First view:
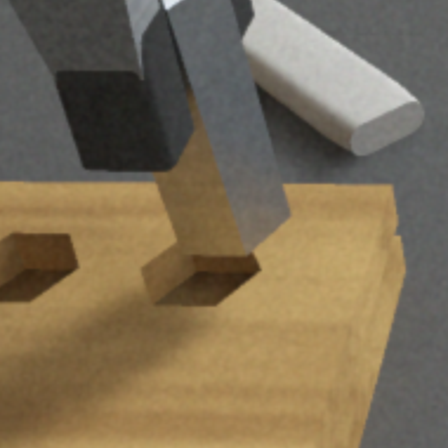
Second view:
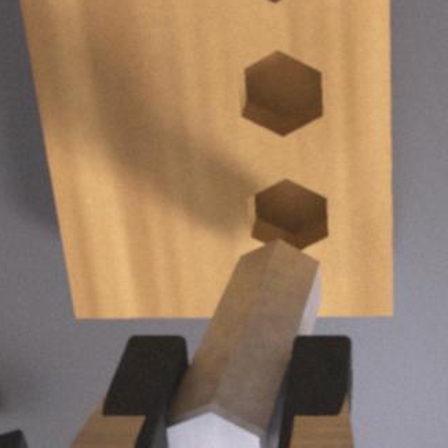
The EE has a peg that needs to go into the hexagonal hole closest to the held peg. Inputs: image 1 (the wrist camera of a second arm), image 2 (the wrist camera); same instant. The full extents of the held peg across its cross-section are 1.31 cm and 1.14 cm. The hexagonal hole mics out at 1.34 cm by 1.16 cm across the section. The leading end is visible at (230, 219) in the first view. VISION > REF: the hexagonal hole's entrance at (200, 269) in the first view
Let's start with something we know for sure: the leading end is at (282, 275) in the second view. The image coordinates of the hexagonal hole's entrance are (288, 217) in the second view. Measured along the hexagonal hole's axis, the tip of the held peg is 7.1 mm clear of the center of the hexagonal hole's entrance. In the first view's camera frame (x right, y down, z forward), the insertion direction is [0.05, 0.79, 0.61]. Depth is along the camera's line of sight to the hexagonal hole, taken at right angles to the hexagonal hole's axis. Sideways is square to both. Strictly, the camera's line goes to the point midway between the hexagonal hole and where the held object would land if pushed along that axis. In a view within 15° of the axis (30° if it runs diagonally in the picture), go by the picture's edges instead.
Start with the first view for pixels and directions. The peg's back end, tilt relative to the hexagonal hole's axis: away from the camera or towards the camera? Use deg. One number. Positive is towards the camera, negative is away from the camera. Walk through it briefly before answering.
If it were straight, the peg would be seen about 54° from end-on
It's seen about 48° from end-on
Its back end leans 54 - 48 = 6° towards the camera, so its leading end points away from the camera
So: 6
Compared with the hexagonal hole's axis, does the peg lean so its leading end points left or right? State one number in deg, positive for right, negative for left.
3
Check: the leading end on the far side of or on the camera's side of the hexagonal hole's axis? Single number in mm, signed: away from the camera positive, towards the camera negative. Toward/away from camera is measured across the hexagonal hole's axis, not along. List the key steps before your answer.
The first view: leading end at (230, 219), hexagonal hole at (200, 269)
The second view: leading end at (282, 275), hexagonal hole at (288, 217)
Let g be the gap along the axis, d the offset away from the first view's camera, and s the offset to the right in the first view
s ≈ 4.3 mm
In the first view it looks 4.2 mm out along the axis: 0.79 g + 0.61 d - 0.01 s = 4.2
In the second view it looks 8.0 mm out along the axis: 0.56 g - 0.5 d + 0.66 s = 8.0
Solving: g = 7.2 mm, d = -2.3 mm
So: -2.3
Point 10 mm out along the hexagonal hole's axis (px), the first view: (179, 194)
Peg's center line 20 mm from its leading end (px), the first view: (180, 66)
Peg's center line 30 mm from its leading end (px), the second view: (218, 444)
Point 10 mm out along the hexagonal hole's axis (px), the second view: (280, 259)
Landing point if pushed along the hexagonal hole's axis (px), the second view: (287, 245)
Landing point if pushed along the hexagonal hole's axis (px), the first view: (244, 272)
